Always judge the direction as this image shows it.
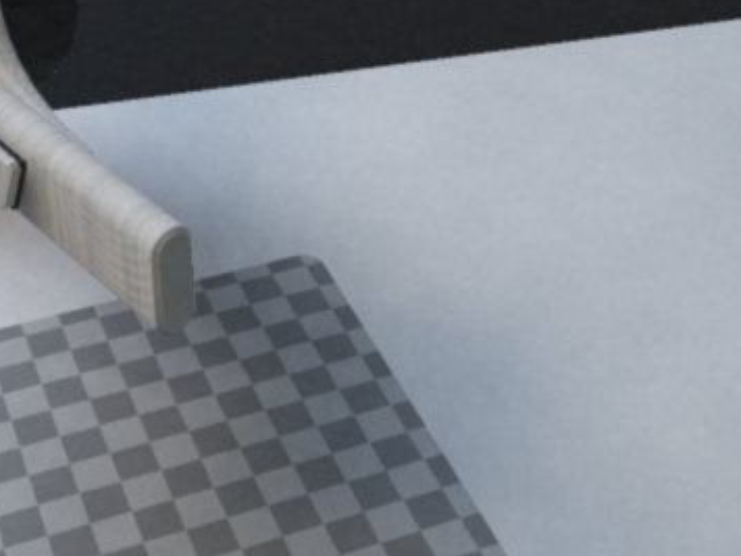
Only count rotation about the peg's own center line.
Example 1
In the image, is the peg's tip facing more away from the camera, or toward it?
toward

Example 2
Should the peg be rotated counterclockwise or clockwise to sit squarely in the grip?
clockwise

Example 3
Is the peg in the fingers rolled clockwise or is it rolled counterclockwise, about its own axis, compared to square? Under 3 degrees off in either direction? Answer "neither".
counterclockwise
